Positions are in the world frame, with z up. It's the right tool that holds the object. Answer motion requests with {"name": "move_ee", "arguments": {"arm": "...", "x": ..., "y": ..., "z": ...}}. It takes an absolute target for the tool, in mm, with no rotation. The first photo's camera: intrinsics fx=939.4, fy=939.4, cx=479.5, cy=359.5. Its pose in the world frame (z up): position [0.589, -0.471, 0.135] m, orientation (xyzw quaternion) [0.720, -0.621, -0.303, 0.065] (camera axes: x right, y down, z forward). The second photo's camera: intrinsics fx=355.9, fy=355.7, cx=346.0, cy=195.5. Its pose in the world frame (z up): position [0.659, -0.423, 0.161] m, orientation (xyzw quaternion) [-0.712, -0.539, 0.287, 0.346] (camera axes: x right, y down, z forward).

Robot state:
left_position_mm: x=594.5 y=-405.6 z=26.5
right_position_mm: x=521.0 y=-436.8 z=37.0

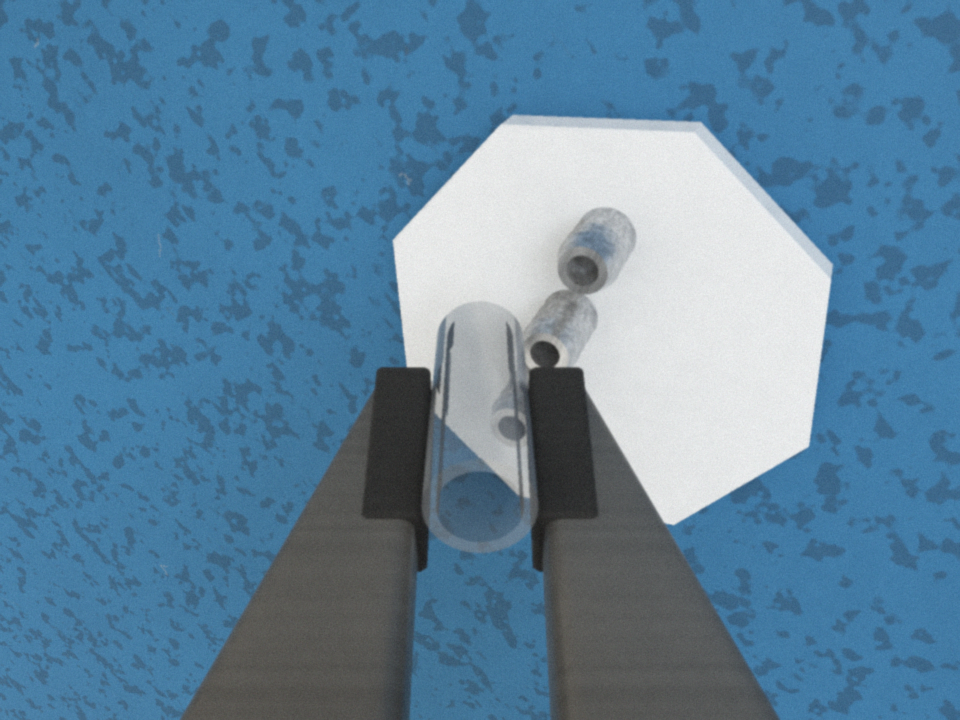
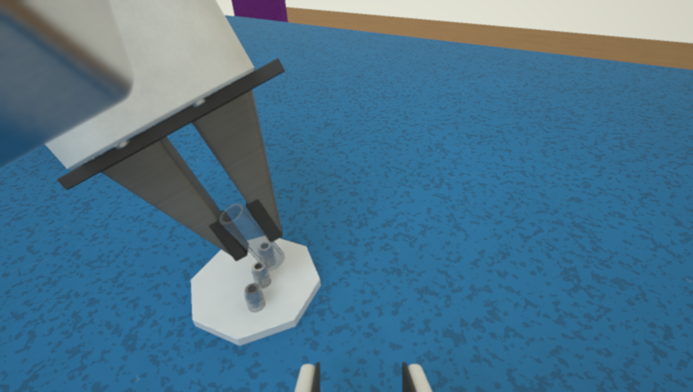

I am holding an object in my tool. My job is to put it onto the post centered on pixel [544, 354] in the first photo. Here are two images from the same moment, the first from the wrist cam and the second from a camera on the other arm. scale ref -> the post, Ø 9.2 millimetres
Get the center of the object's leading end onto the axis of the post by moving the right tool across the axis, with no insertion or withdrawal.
{"name": "move_ee", "arguments": {"arm": "right", "x": 518.5, "y": -445.6, "z": 37.0}}
